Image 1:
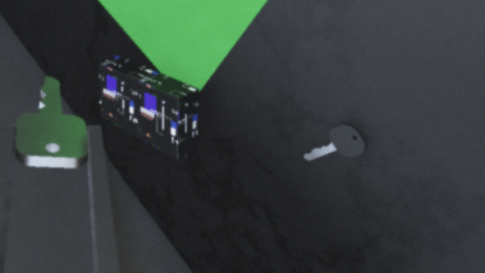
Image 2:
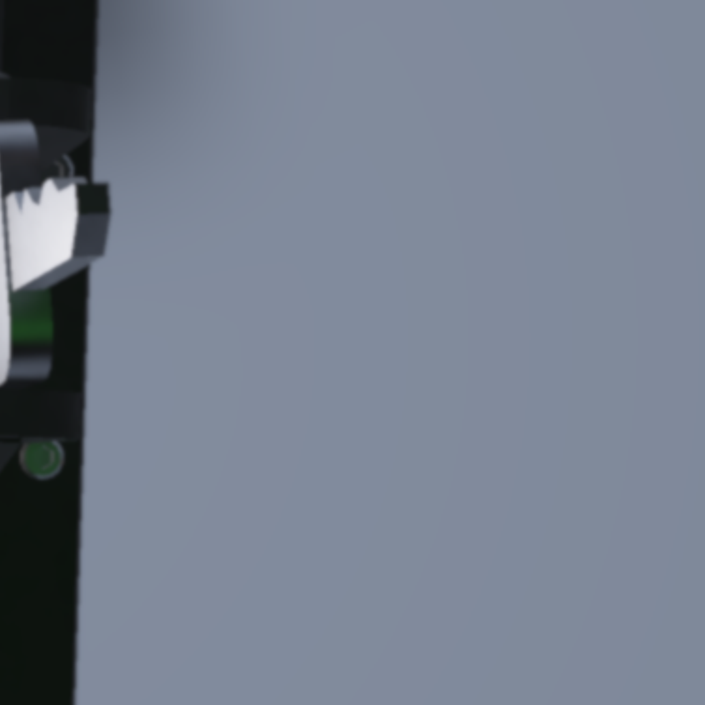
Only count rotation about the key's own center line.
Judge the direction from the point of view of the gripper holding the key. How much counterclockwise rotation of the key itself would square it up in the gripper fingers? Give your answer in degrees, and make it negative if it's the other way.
6
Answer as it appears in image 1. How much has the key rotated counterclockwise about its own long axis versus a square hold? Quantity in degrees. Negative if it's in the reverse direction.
-6
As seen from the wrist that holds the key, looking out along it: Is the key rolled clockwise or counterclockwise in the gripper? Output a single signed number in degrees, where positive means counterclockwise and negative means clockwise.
-6
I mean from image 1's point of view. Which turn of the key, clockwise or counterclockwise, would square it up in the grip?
counterclockwise
